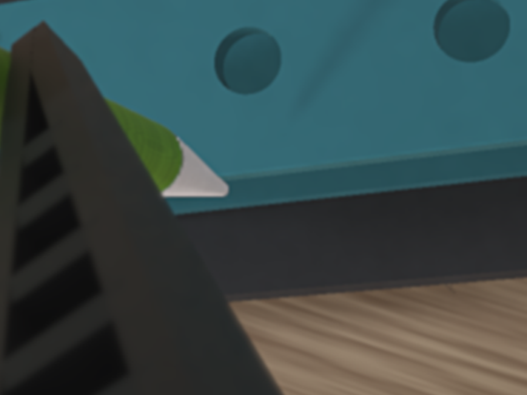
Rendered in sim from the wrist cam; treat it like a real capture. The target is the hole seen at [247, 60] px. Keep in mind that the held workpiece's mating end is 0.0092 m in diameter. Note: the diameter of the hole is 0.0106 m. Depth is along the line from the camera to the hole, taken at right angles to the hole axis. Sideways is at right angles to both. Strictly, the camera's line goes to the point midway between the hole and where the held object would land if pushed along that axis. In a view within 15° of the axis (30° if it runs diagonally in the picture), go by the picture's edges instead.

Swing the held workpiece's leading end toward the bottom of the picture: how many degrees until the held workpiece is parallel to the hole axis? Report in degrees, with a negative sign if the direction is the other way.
0
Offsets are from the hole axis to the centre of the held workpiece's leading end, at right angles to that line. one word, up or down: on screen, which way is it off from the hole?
down
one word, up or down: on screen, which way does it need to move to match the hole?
up
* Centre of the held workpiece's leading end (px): [222, 189]
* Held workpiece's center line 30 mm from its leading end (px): [155, 162]
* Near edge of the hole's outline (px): [276, 76]
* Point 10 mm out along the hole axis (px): [229, 47]
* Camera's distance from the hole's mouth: 22.1 cm
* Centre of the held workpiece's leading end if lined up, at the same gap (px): [234, 50]
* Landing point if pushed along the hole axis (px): [236, 195]
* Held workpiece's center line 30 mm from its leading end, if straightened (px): [155, 162]
